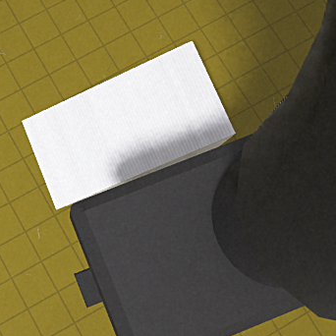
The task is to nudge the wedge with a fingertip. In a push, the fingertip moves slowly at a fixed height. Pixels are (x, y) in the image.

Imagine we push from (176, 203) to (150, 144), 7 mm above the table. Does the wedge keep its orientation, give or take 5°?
Yes
